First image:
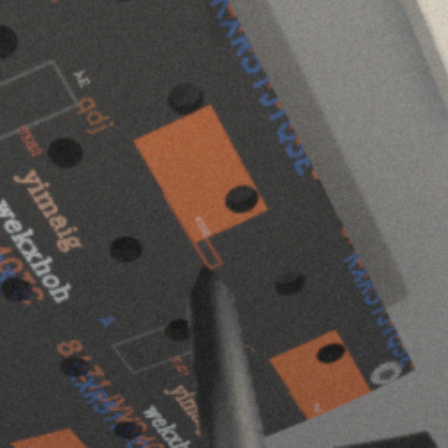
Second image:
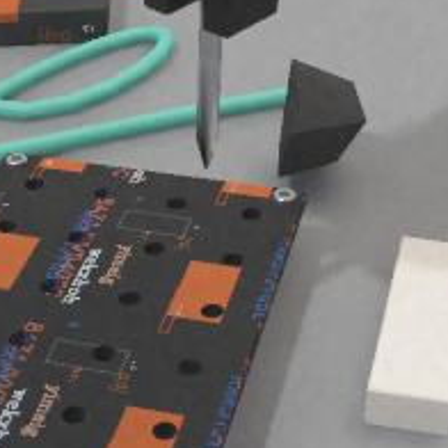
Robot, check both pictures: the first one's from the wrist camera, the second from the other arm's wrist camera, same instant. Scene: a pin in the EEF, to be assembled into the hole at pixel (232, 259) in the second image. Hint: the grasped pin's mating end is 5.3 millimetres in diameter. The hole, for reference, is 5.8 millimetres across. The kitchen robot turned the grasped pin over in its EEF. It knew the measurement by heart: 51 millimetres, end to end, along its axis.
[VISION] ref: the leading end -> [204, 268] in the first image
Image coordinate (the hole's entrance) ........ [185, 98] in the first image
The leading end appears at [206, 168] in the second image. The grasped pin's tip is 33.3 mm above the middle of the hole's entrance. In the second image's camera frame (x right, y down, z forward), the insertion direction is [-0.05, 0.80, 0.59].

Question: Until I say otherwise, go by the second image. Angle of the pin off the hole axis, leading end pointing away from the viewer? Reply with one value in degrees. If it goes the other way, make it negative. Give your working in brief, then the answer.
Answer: If it were straight, the pin would be seen about 57° from end-on
It's seen about 61° from end-on
Its rear end leans 61 - 57 = 4° away from the viewer, so its leading end points toward the viewer
So: -4
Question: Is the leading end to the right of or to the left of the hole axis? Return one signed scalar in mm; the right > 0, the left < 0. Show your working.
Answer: Leading end at [206, 168], hole at [232, 259]
Gap along the axis ≈ 33.3 mm
Pushed straight in, it lands at [208, 277]
Its miss has a component of 24.6 px to the left
Scale that way ≈ 3.84 px/mm
Offset = 24.6 / 3.84 = 6.4 mm
So: -6.4
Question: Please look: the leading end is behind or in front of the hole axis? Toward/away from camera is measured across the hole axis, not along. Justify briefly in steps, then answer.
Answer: The second image: leading end at [206, 168], hole at [232, 259]
The first image: leading end at [204, 268], hole at [185, 98]
Let g be the gap along the axis, d the offset away from the second image's camera, and s the offset to the right in the second image
s ≈ -6.4 mm
In the second image it looks 22.0 mm out along the axis: 0.79 g + 0.61 d + 0.01 s = 22.0
In the first image it looks 21.6 mm out along the axis: 0.39 g - 0.8 d - 0.46 s = 21.6
Solving: g = 33.4 mm, d = -7.1 mm
So: in front
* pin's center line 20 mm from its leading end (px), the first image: [220, 364]
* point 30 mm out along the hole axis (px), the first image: [205, 189]
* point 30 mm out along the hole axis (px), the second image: [232, 163]
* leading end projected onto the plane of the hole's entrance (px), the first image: [184, 152]
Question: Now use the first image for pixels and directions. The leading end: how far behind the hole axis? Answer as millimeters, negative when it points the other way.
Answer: 9.5
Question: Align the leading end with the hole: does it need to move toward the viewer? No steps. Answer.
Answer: yes
